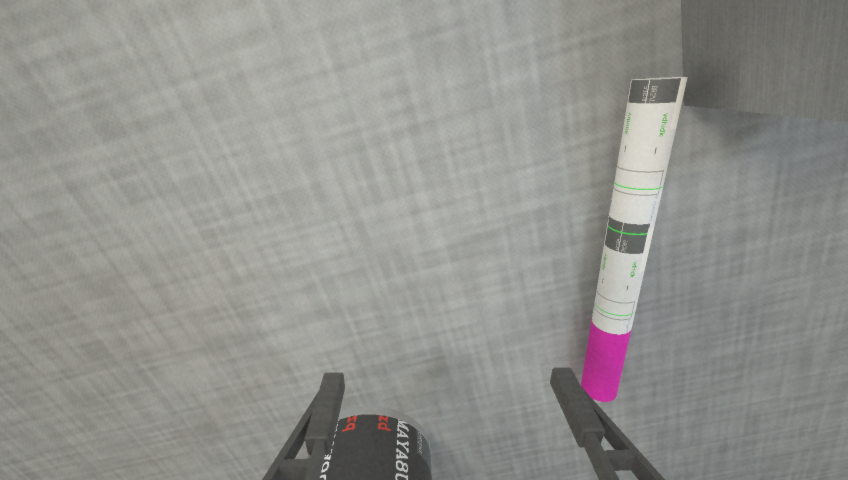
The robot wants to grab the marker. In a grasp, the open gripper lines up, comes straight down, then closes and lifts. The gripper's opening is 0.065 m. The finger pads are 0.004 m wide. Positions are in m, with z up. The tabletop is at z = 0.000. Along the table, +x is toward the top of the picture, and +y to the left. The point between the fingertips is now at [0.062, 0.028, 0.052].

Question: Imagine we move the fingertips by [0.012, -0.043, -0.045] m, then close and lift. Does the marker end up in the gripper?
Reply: No.
